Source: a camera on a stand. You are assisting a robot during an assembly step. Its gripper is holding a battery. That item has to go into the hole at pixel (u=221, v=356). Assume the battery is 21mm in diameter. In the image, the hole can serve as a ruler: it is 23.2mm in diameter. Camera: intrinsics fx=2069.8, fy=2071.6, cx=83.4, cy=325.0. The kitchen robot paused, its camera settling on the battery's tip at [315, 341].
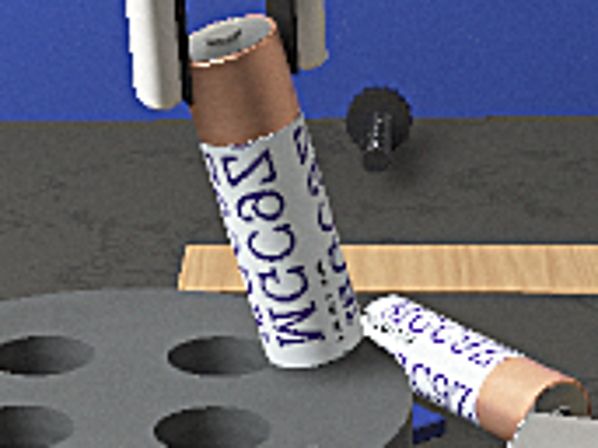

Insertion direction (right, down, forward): [0.04, 0.93, 0.36]
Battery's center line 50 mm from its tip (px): [251, 129]
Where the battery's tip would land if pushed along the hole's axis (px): [315, 360]
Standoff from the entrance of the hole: 4 mm
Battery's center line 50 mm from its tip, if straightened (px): [316, 109]
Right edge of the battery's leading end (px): [364, 330]
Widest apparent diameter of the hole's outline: 109 px
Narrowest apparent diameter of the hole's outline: 41 px
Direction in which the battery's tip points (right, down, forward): [0.30, 0.84, 0.44]
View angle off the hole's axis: 68.1°
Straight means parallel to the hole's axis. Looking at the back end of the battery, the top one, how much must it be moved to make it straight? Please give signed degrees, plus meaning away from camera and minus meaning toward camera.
+7.9°
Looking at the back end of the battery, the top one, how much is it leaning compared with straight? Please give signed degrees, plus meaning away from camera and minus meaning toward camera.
-7.9°
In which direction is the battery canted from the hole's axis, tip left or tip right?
Right
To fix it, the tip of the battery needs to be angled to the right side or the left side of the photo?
It needs to be angled to the left side.
